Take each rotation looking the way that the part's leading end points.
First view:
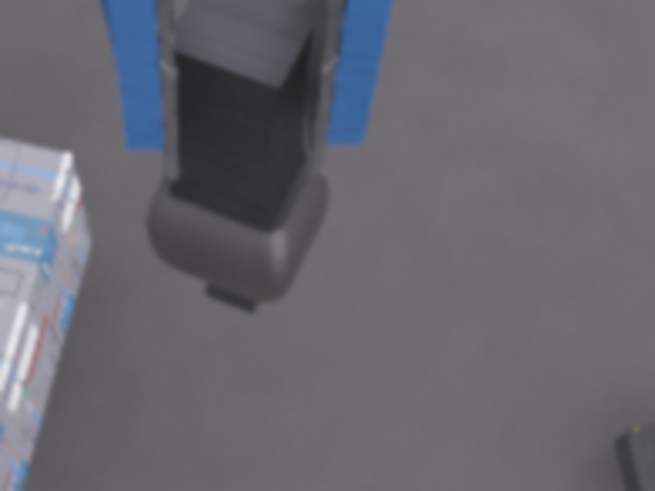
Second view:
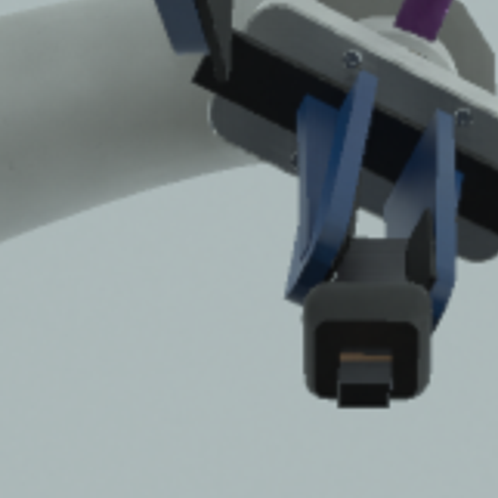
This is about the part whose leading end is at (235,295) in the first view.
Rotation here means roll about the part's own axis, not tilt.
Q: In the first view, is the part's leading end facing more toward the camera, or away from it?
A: Away
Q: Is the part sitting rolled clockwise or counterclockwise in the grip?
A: Clockwise
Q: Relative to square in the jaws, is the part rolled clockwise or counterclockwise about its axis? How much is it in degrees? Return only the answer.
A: 27° clockwise
